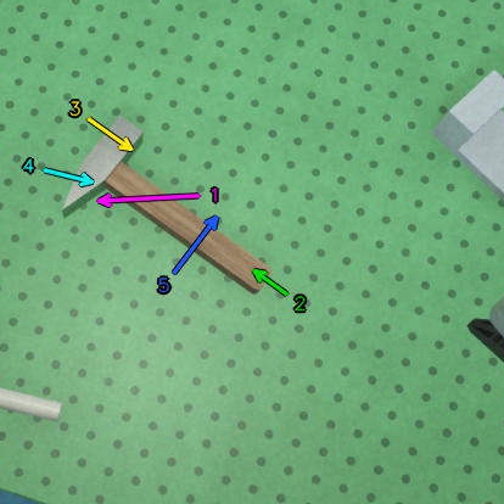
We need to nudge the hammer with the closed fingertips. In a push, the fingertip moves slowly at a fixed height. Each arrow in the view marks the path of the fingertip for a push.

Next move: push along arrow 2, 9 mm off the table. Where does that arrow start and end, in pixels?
From (286, 293) to (254, 271)

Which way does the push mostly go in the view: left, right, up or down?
left

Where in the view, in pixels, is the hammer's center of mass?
(112, 169)

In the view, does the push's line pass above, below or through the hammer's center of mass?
Through it

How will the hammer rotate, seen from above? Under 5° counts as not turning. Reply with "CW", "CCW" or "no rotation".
no rotation
